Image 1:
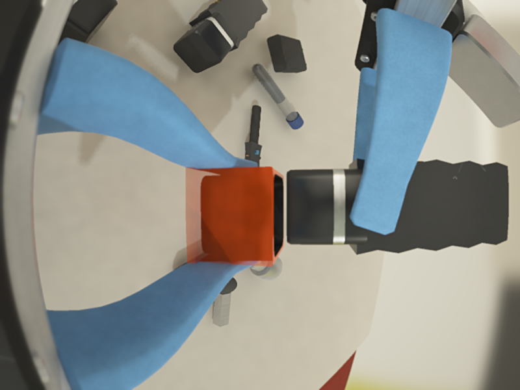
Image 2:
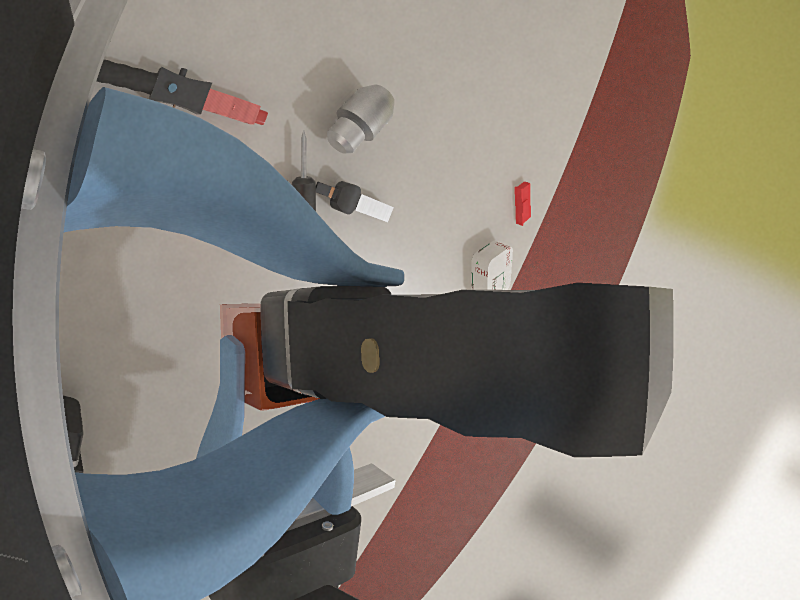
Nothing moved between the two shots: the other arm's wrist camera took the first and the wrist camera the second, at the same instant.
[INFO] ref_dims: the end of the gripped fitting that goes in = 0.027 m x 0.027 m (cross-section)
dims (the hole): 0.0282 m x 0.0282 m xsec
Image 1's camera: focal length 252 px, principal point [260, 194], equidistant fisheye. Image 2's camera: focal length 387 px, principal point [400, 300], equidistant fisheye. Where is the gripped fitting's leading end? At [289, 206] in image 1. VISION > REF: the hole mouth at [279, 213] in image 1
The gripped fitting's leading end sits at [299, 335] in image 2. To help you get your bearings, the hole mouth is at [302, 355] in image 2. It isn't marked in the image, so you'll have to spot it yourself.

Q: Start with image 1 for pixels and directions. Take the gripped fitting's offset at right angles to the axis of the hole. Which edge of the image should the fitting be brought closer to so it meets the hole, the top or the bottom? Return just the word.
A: bottom
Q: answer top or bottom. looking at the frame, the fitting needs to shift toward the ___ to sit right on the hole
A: bottom
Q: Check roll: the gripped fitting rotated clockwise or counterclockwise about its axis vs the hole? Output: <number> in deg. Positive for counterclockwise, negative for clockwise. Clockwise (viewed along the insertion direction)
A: 0
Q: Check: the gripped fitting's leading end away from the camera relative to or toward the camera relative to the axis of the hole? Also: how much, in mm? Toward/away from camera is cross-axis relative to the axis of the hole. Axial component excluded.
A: 6.4 mm away
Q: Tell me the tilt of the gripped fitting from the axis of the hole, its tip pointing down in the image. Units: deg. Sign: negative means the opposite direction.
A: 0
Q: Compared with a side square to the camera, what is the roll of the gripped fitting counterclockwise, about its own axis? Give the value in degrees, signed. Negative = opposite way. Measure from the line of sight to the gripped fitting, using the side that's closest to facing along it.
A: 2
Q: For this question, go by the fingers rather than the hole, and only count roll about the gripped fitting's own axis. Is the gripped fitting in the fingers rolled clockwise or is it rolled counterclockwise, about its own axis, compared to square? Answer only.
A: counterclockwise
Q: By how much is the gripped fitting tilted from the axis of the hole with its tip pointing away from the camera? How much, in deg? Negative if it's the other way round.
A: 0
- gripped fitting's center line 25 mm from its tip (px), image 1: [352, 205]
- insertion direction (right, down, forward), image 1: [-0.98, 0.01, 0.21]
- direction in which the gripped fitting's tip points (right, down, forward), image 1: [-0.98, 0.01, 0.21]
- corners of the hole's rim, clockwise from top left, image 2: [260, 312], [336, 309], [340, 391], [266, 405]
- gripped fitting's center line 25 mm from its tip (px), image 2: [348, 339]
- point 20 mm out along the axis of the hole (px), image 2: [338, 360]
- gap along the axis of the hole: 3.3 mm
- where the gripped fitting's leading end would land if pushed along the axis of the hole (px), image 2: [294, 335]
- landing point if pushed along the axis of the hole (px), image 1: [281, 206]
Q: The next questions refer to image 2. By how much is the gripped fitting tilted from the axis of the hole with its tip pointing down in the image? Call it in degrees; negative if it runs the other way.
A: 0
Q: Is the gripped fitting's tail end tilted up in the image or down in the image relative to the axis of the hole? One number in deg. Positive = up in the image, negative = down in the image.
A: 0
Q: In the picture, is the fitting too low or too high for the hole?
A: It's too high in the picture.
